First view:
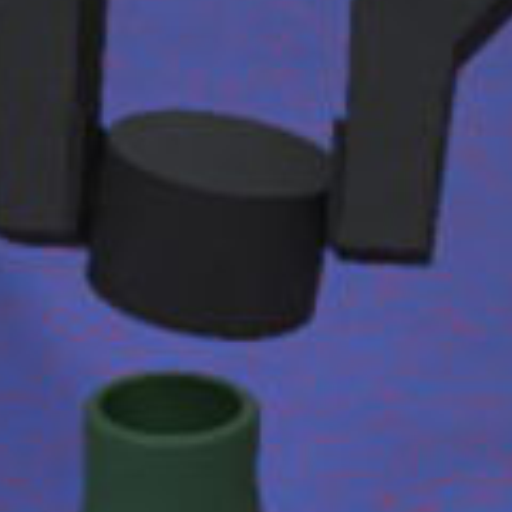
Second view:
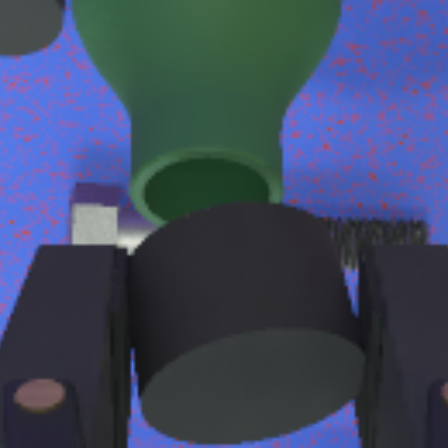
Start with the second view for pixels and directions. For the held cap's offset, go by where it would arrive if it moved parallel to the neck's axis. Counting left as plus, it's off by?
-3 mm

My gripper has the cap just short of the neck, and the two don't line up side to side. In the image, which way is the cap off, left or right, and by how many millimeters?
Right, 3 mm

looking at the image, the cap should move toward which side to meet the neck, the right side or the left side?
the left side

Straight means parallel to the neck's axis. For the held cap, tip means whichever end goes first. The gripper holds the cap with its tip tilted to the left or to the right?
The tip is tilted to the left.

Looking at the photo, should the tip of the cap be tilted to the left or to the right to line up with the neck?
To the right.

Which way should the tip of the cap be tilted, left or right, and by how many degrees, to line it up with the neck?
Right, 9 degrees

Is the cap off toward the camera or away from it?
toward

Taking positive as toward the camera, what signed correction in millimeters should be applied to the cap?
-3 mm

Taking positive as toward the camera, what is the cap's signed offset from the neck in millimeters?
+3 mm
